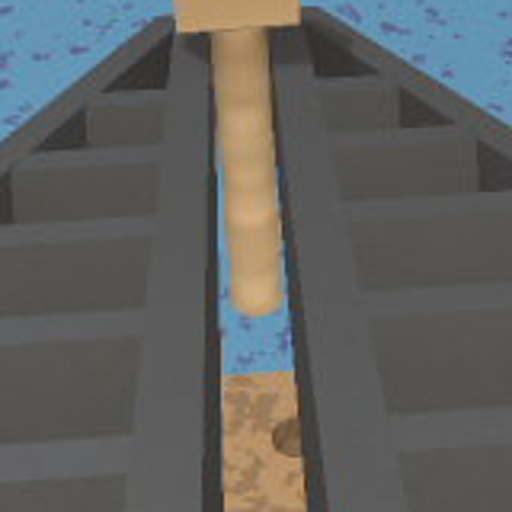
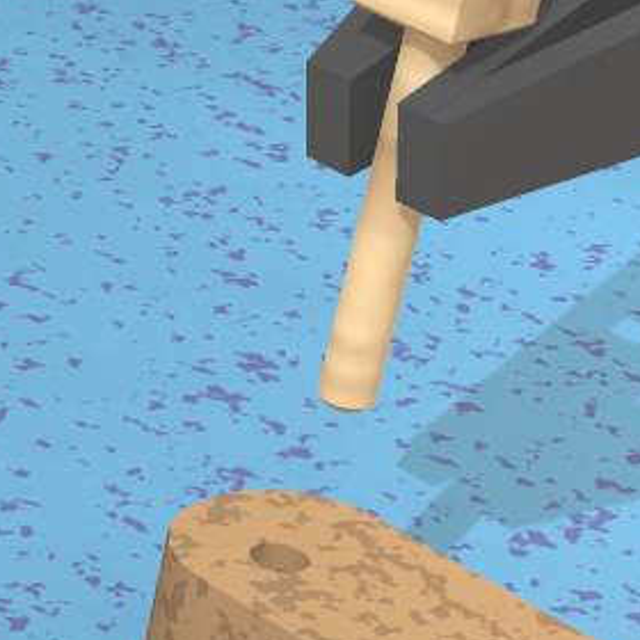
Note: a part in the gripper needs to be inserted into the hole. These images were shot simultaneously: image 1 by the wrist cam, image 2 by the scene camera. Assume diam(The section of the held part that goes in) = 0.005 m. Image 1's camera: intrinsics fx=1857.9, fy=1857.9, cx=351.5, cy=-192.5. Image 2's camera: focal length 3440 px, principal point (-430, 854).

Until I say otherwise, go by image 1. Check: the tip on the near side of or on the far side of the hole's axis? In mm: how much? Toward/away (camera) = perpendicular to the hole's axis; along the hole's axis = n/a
far side, 0.6 mm

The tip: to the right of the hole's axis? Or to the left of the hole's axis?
left

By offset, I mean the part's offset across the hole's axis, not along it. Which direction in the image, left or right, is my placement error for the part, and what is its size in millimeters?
Left, 3.4 mm
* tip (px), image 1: (256, 303)
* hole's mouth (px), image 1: (298, 437)
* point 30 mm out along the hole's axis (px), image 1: (288, 196)
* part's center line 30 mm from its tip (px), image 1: (239, 42)
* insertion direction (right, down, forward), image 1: [0.02, 0.89, 0.46]
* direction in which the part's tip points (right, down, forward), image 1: [0.03, 0.89, 0.46]
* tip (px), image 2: (344, 402)
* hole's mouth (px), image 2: (279, 557)
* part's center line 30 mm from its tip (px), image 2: (427, 70)
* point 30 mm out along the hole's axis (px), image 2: (351, 246)
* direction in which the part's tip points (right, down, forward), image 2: [-0.09, 0.82, 0.57]
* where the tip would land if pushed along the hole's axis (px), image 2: (303, 576)
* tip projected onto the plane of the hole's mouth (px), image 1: (263, 435)
